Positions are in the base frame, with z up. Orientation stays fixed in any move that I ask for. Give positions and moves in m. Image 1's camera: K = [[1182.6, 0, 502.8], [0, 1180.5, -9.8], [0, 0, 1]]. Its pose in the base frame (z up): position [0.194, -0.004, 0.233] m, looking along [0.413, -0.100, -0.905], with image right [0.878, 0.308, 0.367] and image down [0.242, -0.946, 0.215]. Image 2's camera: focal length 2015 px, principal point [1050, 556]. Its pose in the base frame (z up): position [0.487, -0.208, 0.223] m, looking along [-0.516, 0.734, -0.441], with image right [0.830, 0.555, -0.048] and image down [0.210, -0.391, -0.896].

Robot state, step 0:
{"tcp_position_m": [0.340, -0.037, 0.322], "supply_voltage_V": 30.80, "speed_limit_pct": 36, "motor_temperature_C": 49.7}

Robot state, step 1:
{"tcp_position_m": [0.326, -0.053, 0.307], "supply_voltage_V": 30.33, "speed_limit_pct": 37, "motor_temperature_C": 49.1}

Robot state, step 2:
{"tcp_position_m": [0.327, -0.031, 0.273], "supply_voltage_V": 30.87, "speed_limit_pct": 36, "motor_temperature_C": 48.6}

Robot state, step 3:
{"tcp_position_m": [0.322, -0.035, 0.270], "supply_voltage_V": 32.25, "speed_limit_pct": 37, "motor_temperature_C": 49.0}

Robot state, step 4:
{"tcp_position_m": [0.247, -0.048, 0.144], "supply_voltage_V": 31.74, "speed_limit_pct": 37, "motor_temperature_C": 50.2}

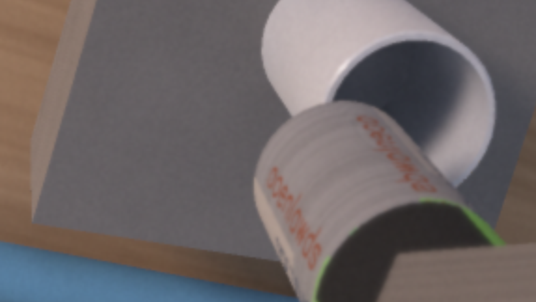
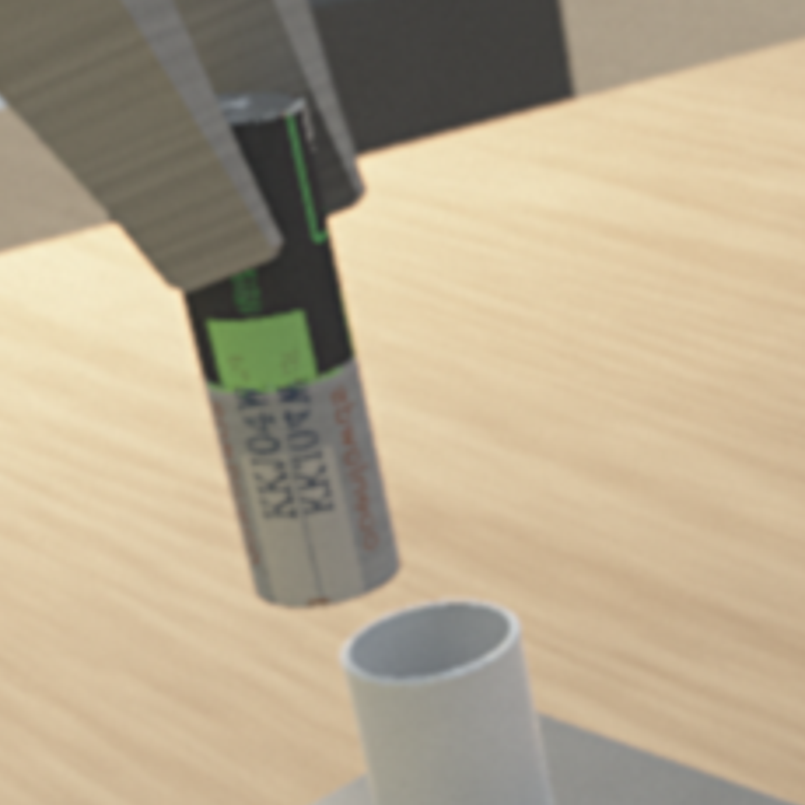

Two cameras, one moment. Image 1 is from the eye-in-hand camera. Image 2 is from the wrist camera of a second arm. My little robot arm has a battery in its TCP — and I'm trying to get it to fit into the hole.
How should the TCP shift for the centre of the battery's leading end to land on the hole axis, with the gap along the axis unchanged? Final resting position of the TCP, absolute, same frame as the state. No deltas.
[0.259, -0.041, 0.144]
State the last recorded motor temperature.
50.2 C
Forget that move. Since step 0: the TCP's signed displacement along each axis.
[-0.093, -0.011, -0.178]
